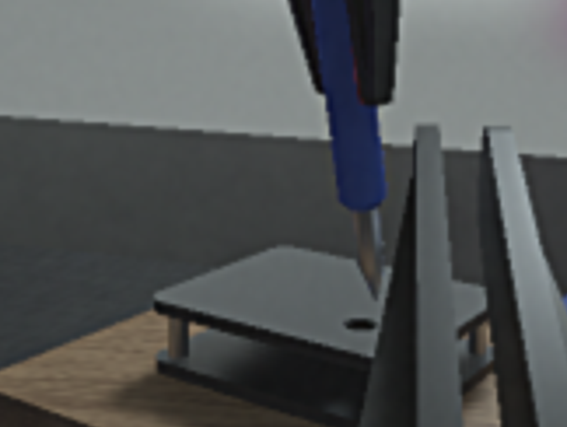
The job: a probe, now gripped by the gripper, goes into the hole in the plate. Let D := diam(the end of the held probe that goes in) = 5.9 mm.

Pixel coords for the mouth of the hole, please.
(360, 324)

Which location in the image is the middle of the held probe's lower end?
(375, 299)

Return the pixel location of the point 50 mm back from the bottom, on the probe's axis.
(347, 76)

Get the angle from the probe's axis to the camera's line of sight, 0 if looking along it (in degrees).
63°

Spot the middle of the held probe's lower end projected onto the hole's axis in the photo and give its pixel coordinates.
(361, 291)

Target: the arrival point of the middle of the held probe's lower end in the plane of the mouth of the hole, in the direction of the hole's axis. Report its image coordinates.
(374, 333)

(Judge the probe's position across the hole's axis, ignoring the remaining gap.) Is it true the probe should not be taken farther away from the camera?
No

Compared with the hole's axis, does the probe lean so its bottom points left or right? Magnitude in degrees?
right, 8°

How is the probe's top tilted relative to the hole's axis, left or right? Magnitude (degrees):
left, 8°

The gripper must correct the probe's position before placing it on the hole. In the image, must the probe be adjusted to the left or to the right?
To the left

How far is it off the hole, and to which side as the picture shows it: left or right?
3 mm to the right

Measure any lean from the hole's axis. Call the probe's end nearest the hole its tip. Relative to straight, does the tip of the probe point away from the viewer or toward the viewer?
away

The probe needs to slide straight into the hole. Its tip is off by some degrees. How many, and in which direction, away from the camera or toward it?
7 degrees, away from the camera.

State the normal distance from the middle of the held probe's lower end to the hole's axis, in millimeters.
6 mm
